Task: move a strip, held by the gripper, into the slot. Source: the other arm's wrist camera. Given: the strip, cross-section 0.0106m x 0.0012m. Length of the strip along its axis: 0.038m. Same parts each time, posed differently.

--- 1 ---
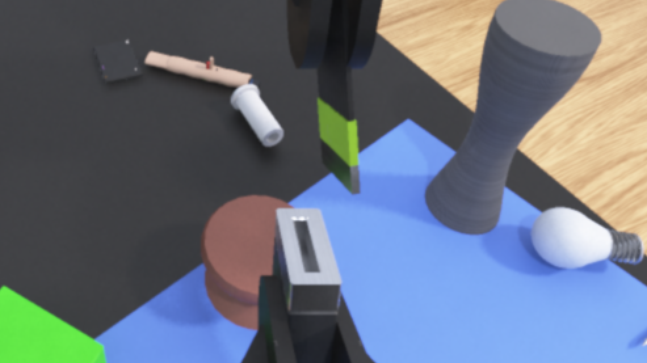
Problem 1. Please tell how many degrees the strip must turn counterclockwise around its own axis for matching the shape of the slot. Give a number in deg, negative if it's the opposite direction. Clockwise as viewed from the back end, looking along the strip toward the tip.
-10

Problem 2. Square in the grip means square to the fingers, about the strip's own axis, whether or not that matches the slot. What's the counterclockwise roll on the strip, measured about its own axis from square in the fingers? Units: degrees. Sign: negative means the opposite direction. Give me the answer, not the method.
9

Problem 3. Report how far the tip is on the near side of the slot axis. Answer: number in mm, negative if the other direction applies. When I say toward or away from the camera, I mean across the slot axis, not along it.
2.4
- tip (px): (340, 177)
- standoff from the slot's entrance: 14.2 mm

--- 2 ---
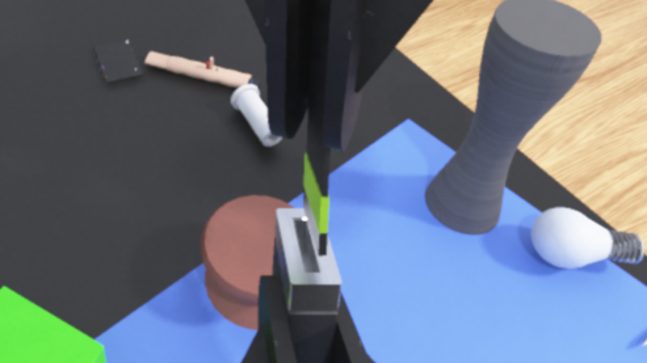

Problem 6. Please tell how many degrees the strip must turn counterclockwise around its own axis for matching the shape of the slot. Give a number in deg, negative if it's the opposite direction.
-2

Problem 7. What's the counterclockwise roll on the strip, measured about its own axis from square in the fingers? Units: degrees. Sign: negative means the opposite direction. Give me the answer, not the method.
26

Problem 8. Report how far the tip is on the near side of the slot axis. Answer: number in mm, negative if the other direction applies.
1.2
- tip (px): (314, 230)
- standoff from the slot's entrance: 3.6 mm
